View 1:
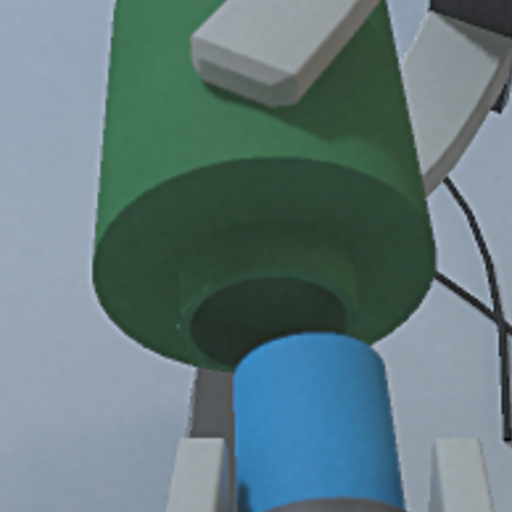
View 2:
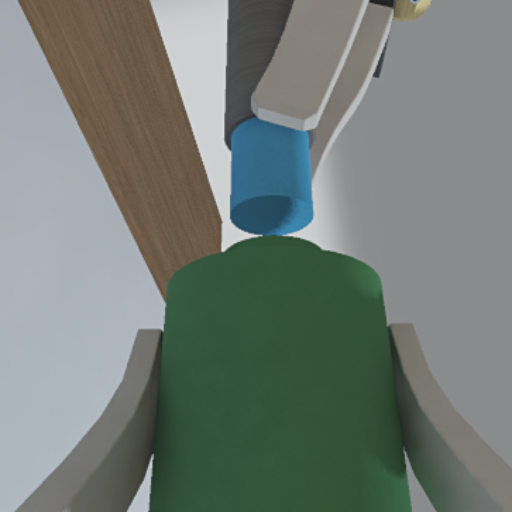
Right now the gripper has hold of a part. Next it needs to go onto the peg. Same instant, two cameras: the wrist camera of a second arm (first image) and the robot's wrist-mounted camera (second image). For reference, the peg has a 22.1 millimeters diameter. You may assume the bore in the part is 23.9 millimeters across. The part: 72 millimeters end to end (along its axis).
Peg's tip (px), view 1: (309, 378)
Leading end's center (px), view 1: (269, 326)
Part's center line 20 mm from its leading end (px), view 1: (264, 226)
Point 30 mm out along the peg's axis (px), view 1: (296, 222)
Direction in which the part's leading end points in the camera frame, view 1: [0.09, 0.72, -0.69]
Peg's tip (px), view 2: (271, 216)
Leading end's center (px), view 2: (273, 258)
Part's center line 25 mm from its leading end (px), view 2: (275, 355)
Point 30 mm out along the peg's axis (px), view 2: (274, 329)
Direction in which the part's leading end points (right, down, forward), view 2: [-0.01, -0.84, 0.55]
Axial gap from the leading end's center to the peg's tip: 0.9 cm
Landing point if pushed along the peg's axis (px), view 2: (272, 226)
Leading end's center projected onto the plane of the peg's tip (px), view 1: (273, 379)
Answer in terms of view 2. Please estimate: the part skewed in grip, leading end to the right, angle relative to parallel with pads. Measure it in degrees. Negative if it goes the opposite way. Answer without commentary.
0
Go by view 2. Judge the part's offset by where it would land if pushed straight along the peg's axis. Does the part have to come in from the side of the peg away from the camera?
Yes
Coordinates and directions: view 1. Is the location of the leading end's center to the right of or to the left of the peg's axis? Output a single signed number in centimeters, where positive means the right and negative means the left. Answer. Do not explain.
-0.5
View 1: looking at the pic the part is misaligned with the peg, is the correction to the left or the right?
to the right
